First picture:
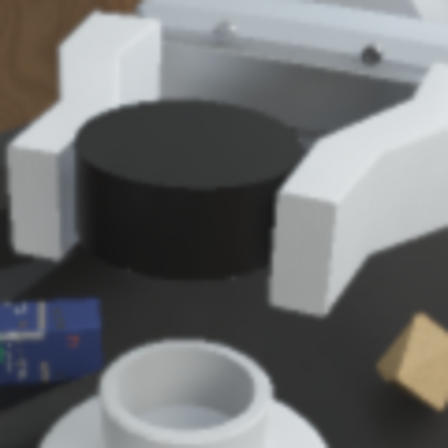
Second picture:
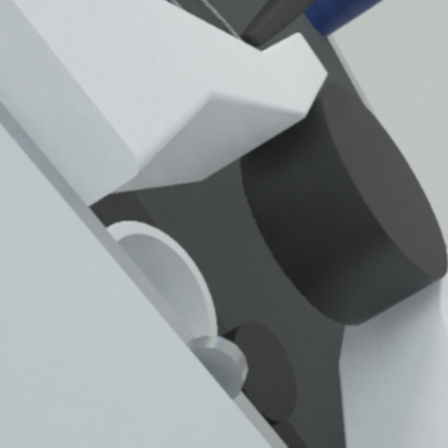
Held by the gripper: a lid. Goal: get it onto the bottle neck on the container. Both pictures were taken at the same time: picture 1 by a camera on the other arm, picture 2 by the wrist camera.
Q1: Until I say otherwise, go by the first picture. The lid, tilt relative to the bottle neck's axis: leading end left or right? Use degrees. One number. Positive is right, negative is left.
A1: -1
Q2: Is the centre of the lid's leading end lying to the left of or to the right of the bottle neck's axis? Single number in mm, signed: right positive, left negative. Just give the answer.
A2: -0.8
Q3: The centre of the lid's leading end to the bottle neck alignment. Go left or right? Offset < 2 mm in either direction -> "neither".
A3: neither
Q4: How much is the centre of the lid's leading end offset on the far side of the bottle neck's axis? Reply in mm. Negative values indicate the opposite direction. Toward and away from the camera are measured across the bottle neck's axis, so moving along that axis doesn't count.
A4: 2.0
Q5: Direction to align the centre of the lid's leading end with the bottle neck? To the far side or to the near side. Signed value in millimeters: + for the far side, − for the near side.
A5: -2.0
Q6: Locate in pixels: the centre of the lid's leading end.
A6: (184, 226)
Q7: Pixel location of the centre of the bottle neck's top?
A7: (185, 386)
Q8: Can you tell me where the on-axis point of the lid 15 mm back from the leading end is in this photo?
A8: (188, 147)
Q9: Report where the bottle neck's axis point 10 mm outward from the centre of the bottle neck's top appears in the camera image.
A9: (186, 342)
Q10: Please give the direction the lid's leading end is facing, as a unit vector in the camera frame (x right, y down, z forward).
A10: [-0.07, 0.76, 0.64]
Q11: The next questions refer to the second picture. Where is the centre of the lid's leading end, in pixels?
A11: (310, 224)
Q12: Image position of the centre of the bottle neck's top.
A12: (160, 299)
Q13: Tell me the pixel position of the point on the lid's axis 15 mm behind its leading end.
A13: (381, 180)
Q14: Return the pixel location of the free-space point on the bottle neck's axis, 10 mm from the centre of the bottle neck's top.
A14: (203, 273)
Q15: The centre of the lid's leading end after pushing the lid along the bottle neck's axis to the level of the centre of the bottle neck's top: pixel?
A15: (162, 310)
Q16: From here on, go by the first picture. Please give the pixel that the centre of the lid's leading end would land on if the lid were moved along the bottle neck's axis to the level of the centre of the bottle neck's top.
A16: (181, 380)
